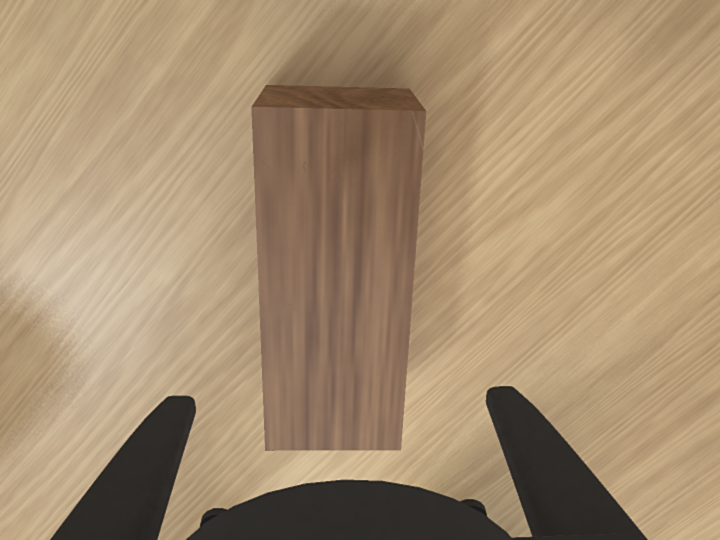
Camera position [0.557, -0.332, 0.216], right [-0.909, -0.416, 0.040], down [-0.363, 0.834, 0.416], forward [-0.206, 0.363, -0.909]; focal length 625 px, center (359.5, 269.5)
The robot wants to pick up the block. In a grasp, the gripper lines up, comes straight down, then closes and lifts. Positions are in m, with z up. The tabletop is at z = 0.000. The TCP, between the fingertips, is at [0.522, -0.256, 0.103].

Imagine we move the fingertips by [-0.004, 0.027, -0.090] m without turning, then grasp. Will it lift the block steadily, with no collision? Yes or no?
Yes

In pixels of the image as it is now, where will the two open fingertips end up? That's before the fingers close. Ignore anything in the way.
[232, 313] and [405, 309]
